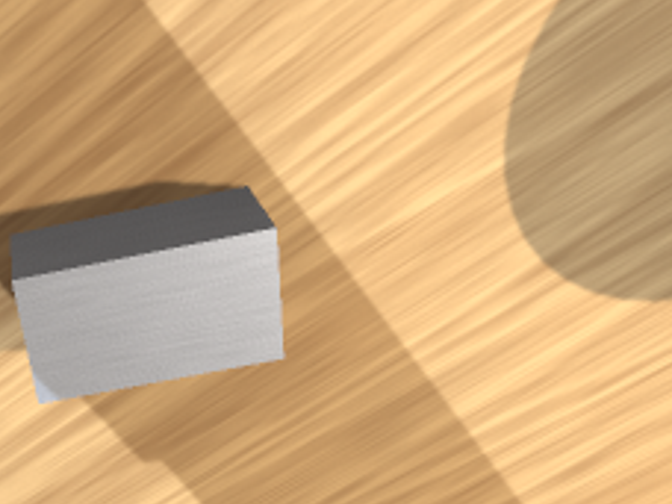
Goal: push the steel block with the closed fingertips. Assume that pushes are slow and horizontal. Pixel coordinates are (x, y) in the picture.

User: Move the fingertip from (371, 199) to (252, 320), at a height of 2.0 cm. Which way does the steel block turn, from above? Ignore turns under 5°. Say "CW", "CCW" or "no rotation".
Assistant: CW
